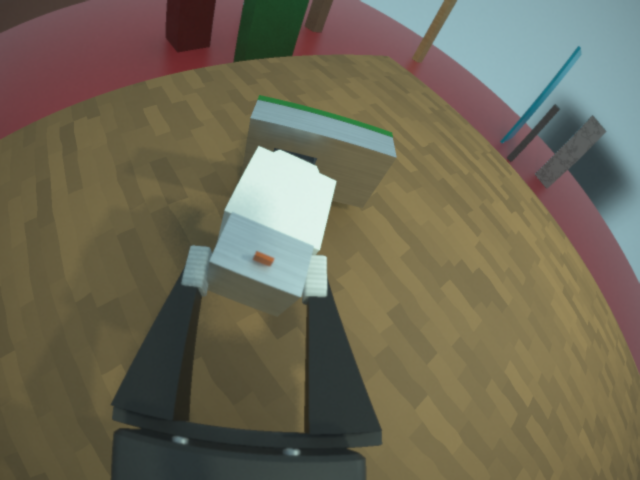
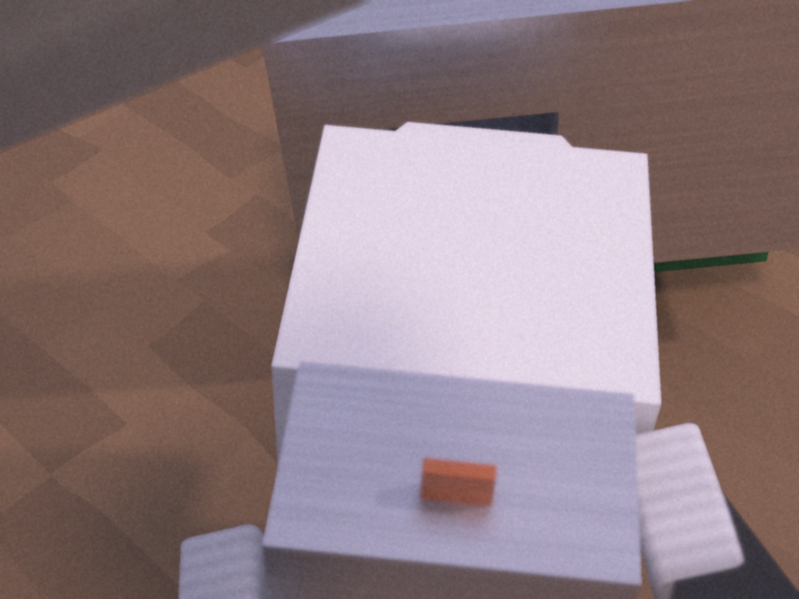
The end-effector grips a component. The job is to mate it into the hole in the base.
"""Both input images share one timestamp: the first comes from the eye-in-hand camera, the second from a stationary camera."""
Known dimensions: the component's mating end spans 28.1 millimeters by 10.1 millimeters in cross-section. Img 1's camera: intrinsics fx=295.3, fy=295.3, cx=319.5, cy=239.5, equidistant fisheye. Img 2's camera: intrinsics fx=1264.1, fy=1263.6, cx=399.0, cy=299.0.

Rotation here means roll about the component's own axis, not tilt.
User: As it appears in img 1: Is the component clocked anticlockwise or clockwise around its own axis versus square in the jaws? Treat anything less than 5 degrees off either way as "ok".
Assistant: Clockwise

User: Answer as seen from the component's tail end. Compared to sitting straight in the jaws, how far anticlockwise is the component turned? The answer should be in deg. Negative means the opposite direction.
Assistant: -16

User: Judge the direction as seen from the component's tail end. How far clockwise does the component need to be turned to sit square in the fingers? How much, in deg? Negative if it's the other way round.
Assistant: -16
